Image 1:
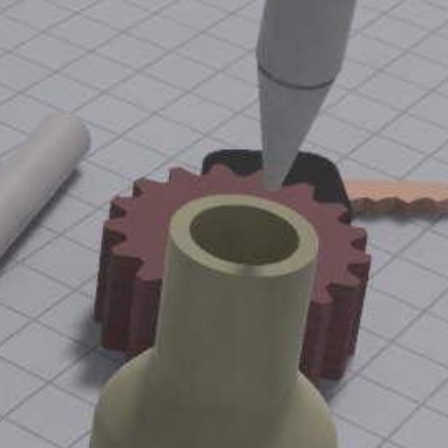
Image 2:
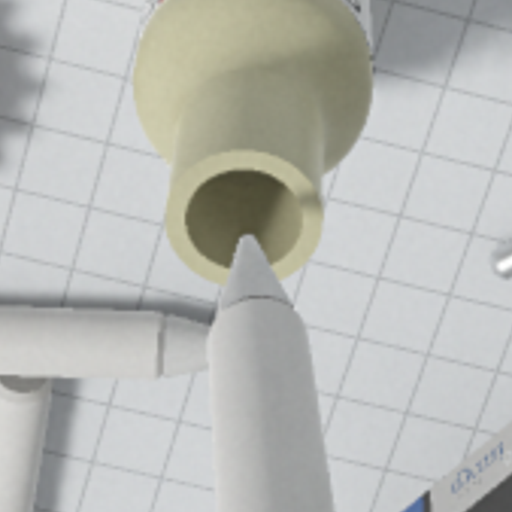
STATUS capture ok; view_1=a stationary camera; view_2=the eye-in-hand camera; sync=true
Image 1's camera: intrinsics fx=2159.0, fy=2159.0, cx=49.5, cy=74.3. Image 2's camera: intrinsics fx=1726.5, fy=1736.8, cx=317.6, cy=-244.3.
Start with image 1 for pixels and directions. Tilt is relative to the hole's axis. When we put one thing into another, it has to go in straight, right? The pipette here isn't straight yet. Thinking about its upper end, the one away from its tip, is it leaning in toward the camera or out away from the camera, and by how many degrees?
In toward the camera, 6 degrees.
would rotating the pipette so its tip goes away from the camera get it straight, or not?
no
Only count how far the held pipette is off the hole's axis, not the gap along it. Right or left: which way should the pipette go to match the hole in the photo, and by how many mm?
Left, 2.2 mm
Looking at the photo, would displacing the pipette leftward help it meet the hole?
Yes
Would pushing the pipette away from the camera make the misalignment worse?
No
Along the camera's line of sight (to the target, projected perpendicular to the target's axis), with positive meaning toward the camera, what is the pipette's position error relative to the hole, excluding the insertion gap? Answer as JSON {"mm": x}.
{"mm": 1.1}
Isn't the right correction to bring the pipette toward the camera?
No
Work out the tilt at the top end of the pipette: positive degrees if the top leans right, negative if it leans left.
+2°
